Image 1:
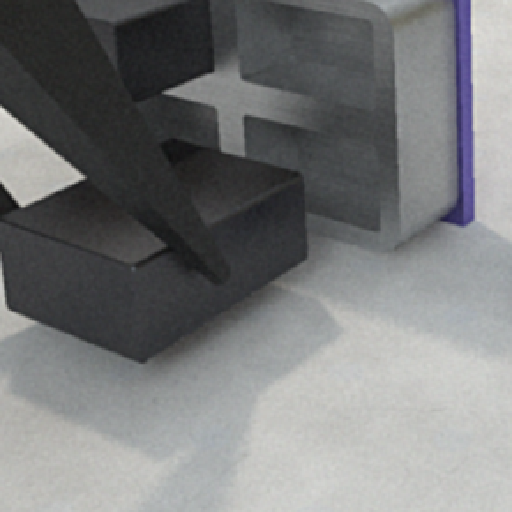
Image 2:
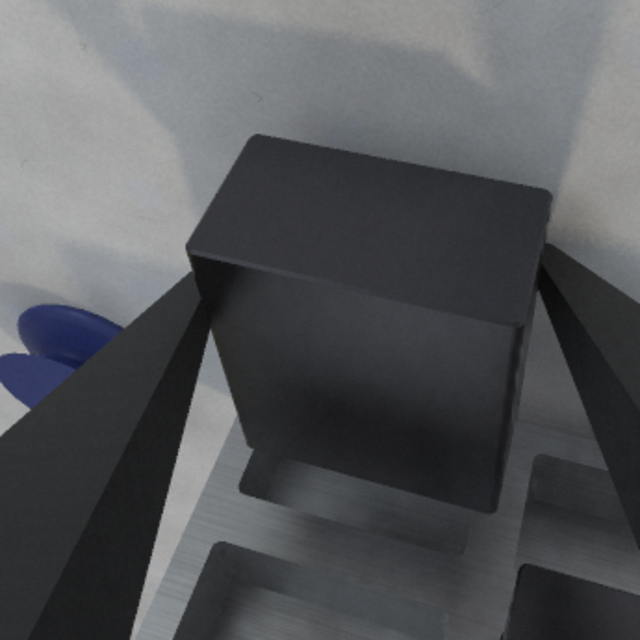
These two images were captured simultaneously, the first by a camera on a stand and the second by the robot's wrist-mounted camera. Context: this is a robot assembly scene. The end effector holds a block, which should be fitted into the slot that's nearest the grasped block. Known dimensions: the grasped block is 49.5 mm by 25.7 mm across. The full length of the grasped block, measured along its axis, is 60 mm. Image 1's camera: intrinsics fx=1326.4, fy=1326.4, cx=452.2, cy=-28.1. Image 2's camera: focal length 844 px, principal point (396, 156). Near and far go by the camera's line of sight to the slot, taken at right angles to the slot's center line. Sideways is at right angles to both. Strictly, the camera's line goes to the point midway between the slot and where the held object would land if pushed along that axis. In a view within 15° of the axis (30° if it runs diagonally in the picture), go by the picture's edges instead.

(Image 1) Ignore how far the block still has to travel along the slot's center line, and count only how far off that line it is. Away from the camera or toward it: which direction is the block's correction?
Toward the camera.

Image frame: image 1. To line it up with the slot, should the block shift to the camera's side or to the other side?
the camera's side

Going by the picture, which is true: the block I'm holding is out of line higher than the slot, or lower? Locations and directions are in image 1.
higher

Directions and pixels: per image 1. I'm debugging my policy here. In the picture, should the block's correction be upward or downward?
Downward

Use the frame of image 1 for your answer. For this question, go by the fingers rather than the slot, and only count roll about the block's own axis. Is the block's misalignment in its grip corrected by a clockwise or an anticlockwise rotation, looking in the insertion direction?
Anticlockwise
